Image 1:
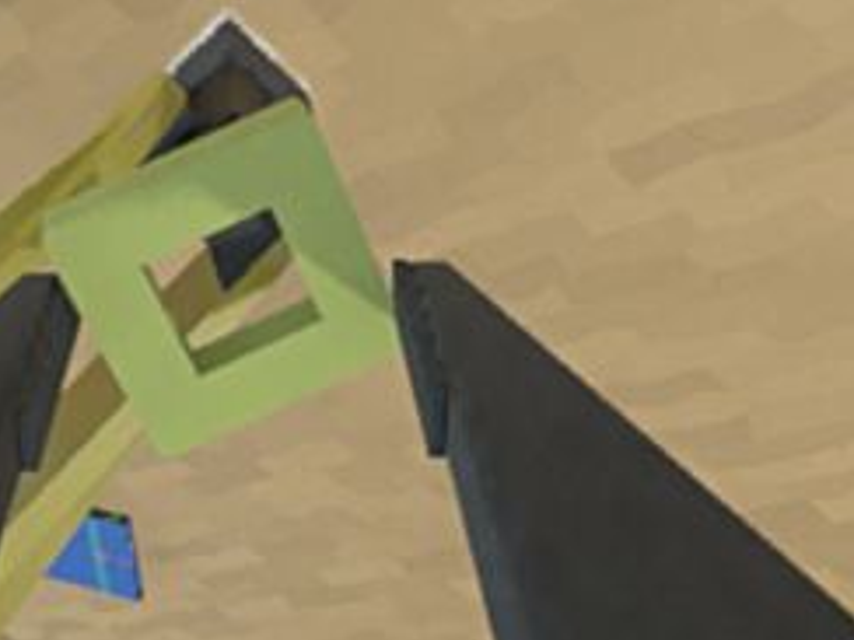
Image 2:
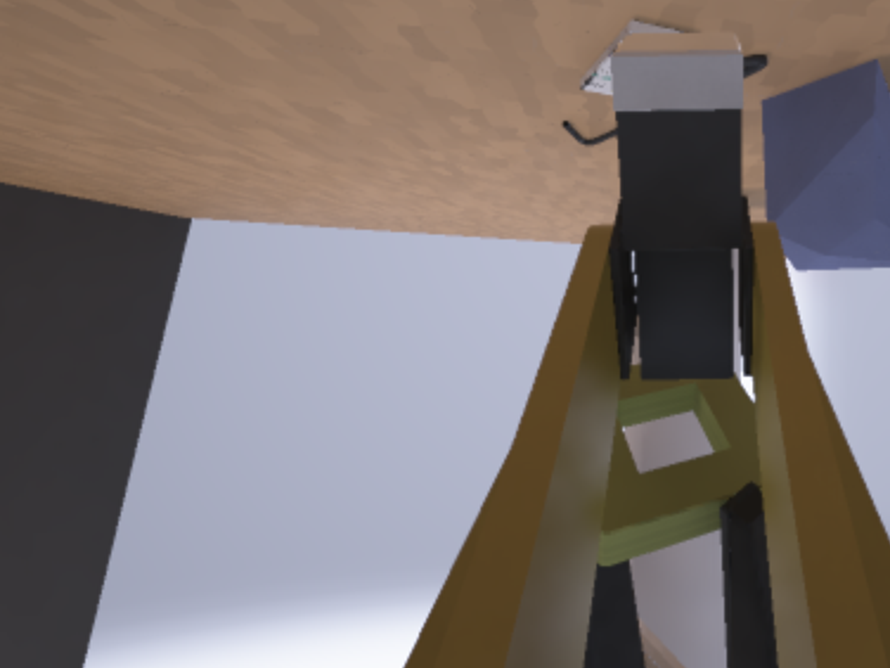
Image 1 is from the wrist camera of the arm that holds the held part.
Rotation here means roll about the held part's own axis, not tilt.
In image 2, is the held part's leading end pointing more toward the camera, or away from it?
toward
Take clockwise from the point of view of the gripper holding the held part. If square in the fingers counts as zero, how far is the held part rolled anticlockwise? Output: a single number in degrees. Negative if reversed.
21
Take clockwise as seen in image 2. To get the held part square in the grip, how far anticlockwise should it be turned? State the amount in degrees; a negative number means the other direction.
21
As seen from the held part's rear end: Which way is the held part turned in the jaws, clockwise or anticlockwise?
anticlockwise
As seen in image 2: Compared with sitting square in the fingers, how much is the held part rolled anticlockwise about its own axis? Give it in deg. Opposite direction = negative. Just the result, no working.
-21
